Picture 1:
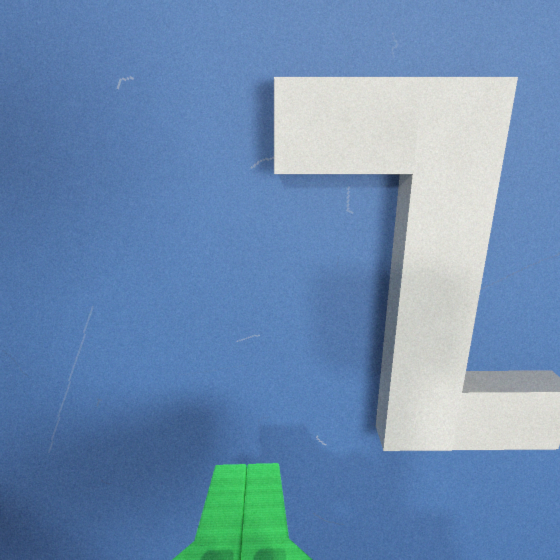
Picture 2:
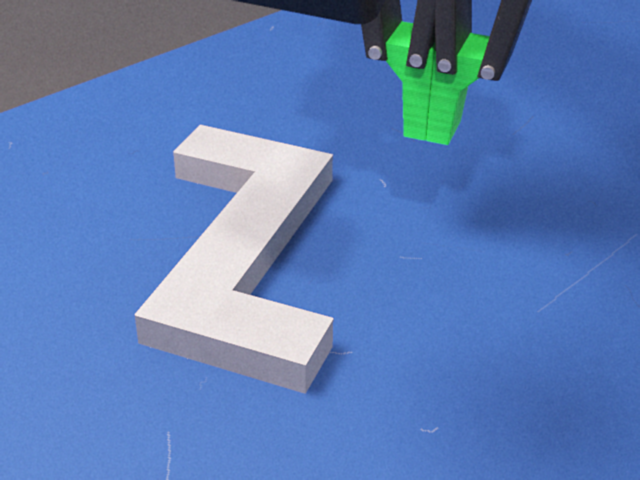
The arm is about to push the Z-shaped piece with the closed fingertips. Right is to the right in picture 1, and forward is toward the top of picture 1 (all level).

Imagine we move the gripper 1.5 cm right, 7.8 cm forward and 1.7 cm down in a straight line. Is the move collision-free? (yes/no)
yes
